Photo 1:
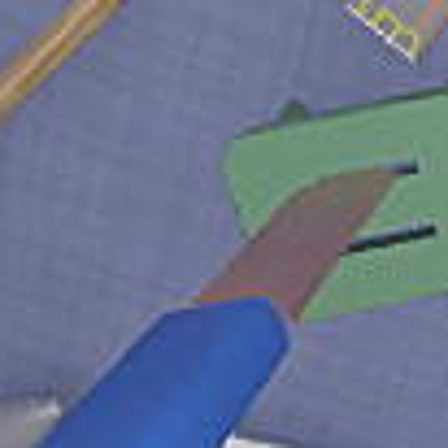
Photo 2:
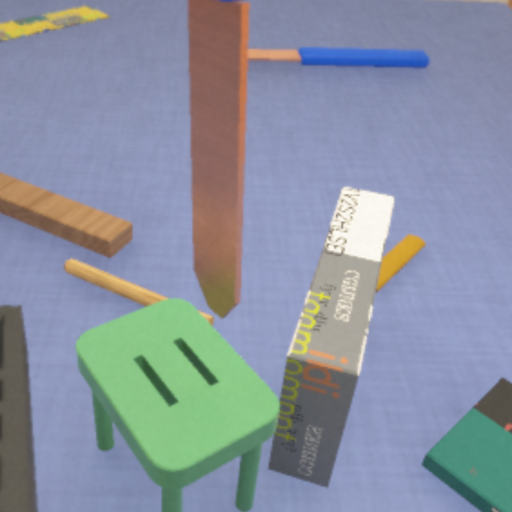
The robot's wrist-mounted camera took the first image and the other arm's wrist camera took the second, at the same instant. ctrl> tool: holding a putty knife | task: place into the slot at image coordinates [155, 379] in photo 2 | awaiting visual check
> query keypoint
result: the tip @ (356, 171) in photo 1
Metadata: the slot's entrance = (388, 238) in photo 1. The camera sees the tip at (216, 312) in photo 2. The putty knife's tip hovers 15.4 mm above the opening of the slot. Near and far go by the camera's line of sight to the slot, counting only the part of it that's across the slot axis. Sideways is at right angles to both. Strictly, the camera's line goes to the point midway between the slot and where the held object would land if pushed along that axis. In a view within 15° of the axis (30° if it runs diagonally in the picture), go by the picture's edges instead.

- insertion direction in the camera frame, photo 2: [-0.05, 0.79, 0.61]
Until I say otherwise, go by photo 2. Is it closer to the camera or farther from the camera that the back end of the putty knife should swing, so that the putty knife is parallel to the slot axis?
closer
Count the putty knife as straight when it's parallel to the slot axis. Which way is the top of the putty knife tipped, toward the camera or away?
away
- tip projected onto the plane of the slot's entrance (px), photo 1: (367, 149)
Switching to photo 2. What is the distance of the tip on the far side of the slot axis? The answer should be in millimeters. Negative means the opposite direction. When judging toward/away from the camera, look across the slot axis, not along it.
8
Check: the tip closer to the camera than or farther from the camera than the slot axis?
farther
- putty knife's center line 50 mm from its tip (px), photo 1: (273, 273)
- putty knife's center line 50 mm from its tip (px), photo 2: (216, 109)
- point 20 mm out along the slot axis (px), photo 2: (154, 319)
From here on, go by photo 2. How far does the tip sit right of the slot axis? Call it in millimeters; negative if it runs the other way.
14
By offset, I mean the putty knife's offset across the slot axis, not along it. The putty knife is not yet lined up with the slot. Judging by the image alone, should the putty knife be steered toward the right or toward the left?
Toward the left
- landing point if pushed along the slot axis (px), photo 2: (213, 357)
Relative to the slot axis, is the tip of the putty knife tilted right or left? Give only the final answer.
right
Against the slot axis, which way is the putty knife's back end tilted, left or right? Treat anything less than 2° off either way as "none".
left
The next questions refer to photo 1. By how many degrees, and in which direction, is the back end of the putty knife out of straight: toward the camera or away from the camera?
3°, away from the camera
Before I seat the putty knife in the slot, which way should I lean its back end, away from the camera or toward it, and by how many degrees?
Toward the camera, by 3 degrees.
